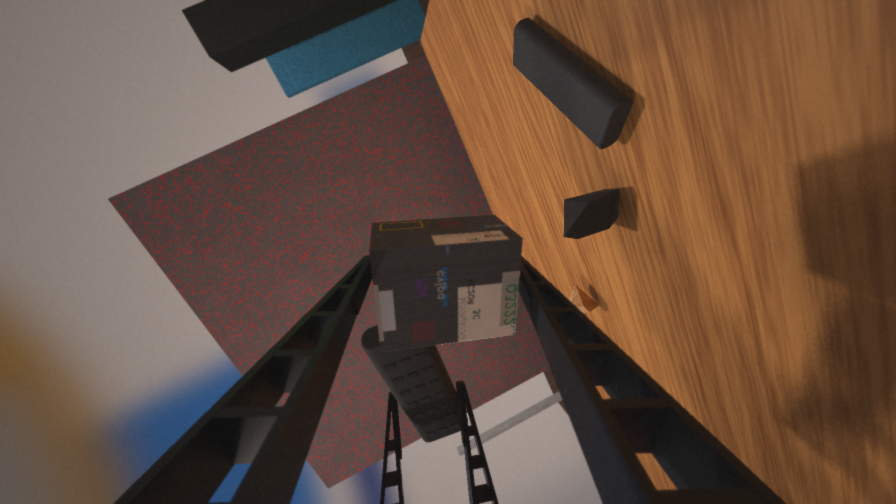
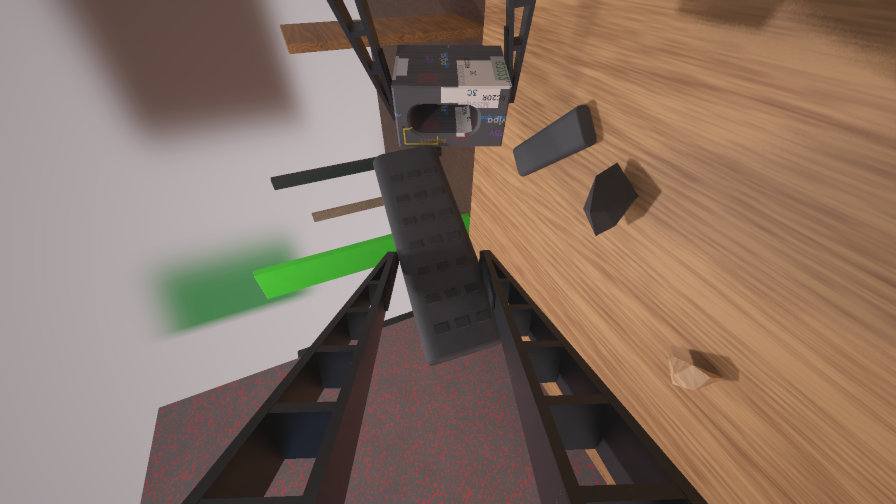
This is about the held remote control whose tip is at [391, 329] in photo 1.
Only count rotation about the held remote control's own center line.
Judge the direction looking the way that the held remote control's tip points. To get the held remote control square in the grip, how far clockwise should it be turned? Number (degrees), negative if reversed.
-1.7
